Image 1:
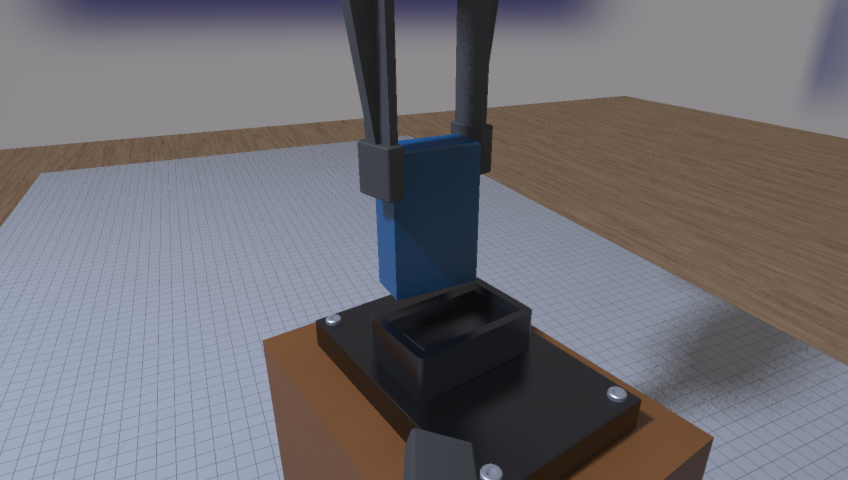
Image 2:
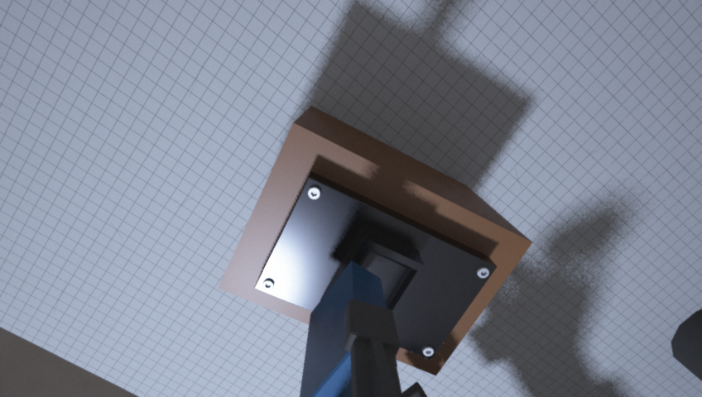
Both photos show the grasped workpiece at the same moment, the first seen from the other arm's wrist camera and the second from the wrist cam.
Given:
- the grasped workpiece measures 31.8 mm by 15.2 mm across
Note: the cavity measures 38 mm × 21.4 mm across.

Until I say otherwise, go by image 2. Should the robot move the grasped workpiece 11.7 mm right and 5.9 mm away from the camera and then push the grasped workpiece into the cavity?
No. Turn the grasped workpiece 8° counterclockwise, as seen from its back end. Then make that move, and slide it straight in.

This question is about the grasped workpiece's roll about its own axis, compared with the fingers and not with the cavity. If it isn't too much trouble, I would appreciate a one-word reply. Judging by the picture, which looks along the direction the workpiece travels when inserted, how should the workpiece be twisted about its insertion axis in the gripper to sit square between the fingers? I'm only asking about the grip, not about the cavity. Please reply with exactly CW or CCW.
CCW

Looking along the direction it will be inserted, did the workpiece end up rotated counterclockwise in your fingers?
No

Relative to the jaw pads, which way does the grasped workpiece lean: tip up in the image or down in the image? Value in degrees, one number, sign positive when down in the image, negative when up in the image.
0
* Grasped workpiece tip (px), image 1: x=428, y=282
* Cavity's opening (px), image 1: x=452, y=312
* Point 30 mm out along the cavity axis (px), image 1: x=453, y=234
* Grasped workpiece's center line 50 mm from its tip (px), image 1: x=427, y=146
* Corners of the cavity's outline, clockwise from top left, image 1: x=390, y=316, x=474, y=285, x=512, y=308, x=425, y=345
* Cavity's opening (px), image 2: x=371, y=295
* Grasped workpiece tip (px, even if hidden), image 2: x=345, y=295
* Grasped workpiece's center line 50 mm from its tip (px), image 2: x=346, y=387
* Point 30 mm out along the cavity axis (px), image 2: x=377, y=340
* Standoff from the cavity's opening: 6.8 mm
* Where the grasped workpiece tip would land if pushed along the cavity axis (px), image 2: x=344, y=286
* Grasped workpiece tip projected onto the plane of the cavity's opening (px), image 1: x=428, y=298
